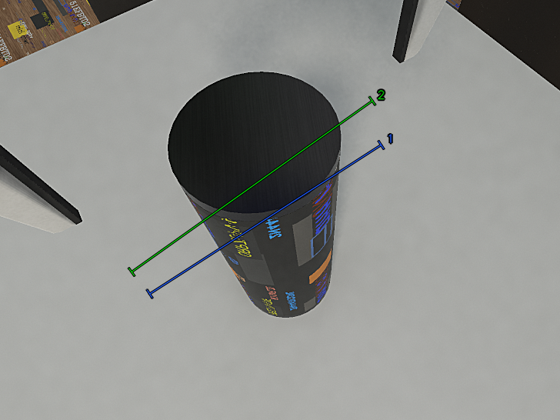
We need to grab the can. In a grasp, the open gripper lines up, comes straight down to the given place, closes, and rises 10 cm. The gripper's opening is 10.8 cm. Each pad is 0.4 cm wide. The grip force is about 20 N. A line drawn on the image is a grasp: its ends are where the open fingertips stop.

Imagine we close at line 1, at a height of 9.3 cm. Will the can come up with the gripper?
Yes
